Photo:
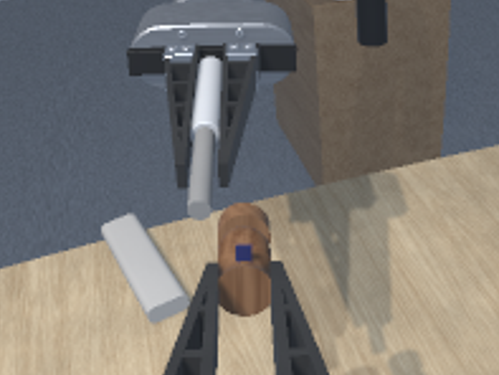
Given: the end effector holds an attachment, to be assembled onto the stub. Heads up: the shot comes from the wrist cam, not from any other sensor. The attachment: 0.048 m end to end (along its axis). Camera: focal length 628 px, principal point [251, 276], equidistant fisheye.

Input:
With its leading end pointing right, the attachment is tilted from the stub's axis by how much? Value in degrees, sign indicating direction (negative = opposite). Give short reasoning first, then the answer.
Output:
Leading end at [243, 225]
30 mm back along its center line: [244, 263]
If it were straight, that would be at [244, 277]
The difference has a component of 1.0 px left
At about 2.79 px/mm, that's 1.0 / 2.79 = 0.4 mm
Its back end leans asin(0.4 / 30) = 1° that way, so its leading end points right
=> +1

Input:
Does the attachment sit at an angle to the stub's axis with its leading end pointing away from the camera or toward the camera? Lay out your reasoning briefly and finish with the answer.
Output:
Leading end at [243, 225]
30 mm back along its center line: [244, 263]
If it were straight, that would be at [244, 277]
The difference has a component of 12.7 px toward the camera
At about 2.04 px/mm, that's 12.7 / 2.04 = 6.2 mm
Its back end leans asin(6.2 / 30) = 12° that way, so its leading end points away from the camera
=> Away

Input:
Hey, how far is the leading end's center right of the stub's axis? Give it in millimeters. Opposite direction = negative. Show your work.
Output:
Leading end at [243, 225], stub at [199, 210]
Gap along the axis ≈ 5.6 mm
Pushed straight on, it lands at [243, 216]
Its miss has a component of 44.6 px right
Scale that way ≈ 2.49 px/mm
Offset = 44.6 / 2.49 = 17.9 mm
=> +17.9

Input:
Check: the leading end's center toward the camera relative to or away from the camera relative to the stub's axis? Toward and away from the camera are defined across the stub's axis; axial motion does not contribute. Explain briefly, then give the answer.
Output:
Leading end at [243, 225], stub at [199, 210]
Gap along the axis ≈ 5.6 mm
Pushed straight on, it lands at [243, 216]
Its miss has a component of 4.7 px away from the camera
Scale that way ≈ 1.96 px/mm
Offset = 4.7 / 1.96 = 2.4 mm
=> Away

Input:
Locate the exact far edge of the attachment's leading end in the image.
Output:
[242, 247]

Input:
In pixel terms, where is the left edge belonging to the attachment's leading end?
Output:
[218, 224]

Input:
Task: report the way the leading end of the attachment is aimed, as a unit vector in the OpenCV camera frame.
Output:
[-0.02, -0.53, 0.85]

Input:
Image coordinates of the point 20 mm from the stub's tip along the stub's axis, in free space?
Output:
[196, 243]
